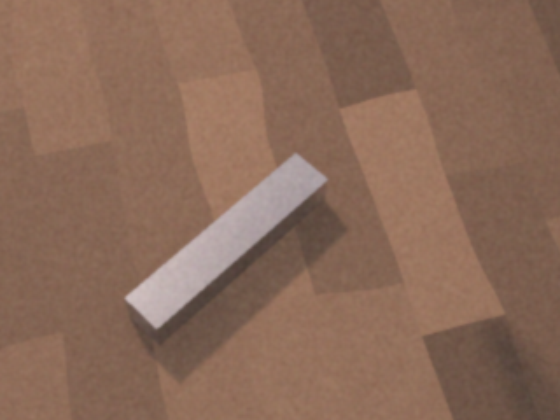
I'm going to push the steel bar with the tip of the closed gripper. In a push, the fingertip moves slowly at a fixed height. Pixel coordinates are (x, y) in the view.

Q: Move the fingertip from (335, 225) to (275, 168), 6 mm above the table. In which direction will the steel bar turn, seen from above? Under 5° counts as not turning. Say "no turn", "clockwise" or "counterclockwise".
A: counterclockwise
